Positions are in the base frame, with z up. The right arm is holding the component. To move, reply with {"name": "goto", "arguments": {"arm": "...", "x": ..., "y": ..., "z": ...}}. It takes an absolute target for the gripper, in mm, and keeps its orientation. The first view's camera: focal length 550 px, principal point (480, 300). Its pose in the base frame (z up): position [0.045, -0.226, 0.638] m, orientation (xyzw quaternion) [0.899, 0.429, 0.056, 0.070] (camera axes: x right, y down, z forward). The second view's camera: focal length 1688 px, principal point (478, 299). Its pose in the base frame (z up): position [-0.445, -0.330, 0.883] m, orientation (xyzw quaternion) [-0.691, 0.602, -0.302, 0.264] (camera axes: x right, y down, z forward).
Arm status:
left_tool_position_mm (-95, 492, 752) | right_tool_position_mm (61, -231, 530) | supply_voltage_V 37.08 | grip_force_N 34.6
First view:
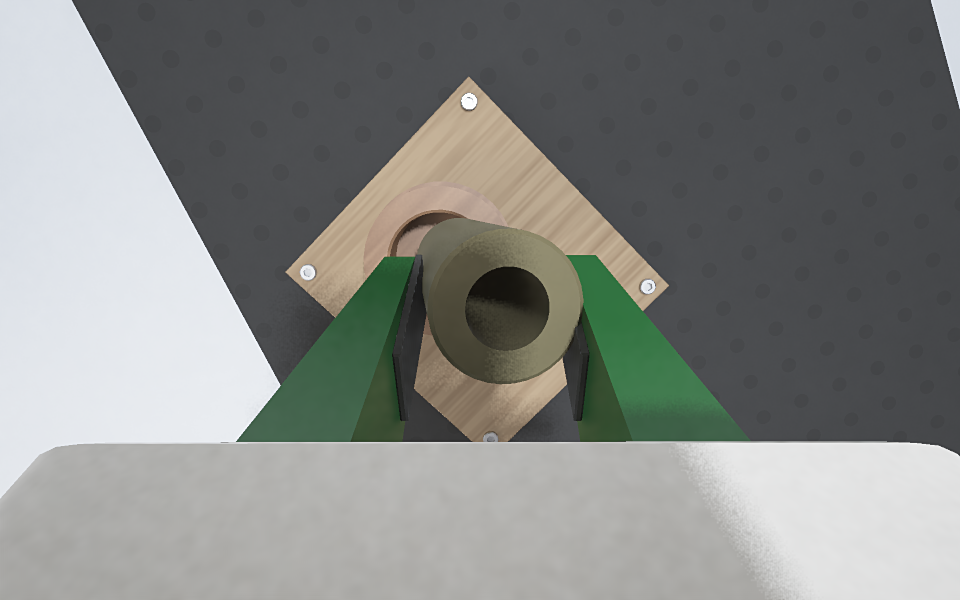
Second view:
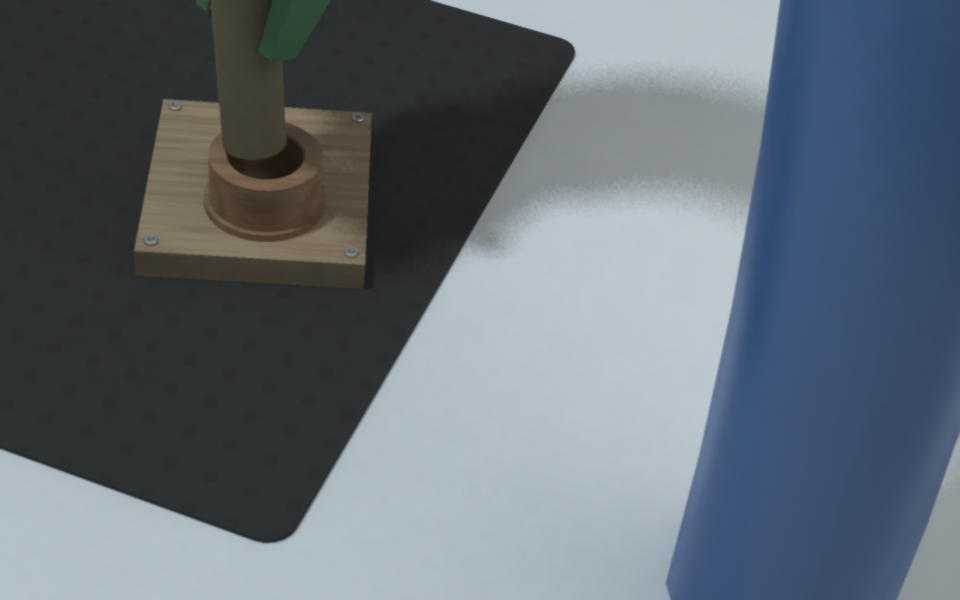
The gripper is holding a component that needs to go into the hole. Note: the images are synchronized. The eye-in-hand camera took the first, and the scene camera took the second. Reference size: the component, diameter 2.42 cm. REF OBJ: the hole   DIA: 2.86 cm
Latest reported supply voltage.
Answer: 37.08 V
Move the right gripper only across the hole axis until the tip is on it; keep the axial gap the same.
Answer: {"name": "goto", "arguments": {"arm": "right", "x": 58, "y": -236, "z": 530}}
